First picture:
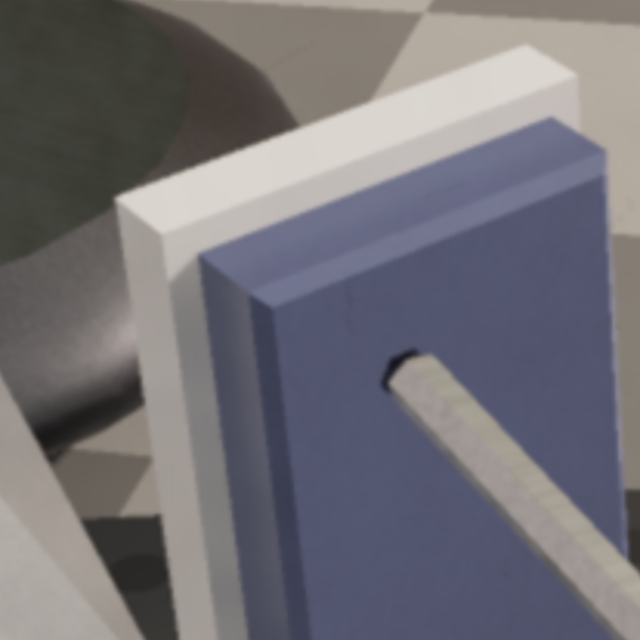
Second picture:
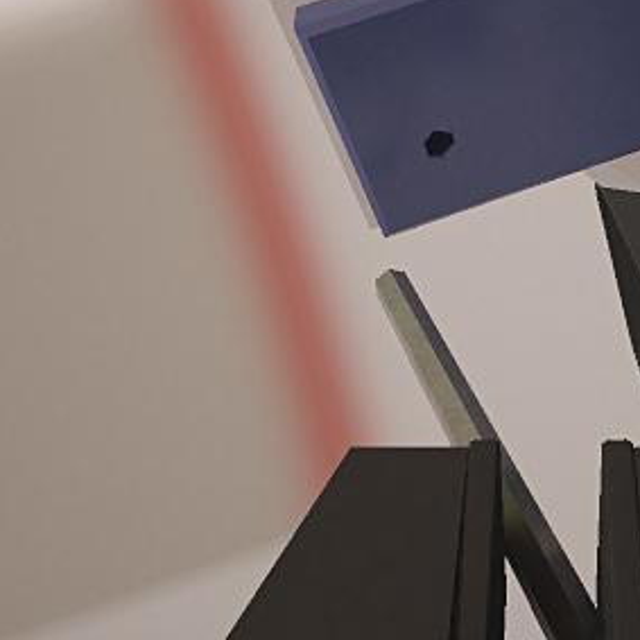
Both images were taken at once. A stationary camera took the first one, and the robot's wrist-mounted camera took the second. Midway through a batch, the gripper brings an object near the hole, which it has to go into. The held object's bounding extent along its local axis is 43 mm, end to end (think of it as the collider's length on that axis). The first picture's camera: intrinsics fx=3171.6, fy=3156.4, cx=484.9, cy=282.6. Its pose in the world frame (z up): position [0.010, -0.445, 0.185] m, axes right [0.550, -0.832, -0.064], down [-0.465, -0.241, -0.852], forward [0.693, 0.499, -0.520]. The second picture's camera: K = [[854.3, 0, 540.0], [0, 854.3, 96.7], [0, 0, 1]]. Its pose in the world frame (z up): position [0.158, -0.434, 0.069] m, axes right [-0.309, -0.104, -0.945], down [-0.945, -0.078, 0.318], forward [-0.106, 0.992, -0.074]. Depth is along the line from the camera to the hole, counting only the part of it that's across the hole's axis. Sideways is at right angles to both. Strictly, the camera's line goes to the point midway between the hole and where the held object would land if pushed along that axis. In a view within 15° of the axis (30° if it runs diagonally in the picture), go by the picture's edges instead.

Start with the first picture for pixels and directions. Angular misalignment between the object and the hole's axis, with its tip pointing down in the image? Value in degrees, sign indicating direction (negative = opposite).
-8
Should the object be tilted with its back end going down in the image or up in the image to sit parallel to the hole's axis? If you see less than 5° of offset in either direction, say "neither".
Up
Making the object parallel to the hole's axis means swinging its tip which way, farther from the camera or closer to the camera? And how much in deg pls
11° farther
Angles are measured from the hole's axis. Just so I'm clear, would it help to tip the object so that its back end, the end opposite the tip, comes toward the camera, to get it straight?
Yes
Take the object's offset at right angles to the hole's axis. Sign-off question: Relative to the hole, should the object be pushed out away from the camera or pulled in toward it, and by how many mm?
Out away from the camera, 10.9 mm
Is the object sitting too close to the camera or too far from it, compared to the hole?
Too close
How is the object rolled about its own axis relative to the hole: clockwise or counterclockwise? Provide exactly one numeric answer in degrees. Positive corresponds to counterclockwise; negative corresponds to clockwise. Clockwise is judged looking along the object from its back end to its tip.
-14
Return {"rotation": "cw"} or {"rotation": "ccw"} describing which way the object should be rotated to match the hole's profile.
{"rotation": "ccw"}
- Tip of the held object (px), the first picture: [411, 375]
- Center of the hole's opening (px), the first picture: [404, 374]
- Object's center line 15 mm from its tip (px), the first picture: [557, 532]
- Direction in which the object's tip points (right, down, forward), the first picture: [-0.57, -0.58, 0.58]
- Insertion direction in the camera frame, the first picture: [-0.56, -0.40, 0.72]
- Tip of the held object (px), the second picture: [390, 282]
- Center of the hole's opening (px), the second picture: [440, 144]
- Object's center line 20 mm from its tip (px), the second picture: [458, 410]
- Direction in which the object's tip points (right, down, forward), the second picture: [-0.42, -0.34, 0.84]
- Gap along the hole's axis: 12.0 mm
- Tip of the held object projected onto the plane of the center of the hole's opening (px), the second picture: [384, 217]
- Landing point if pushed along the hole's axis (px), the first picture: [305, 294]
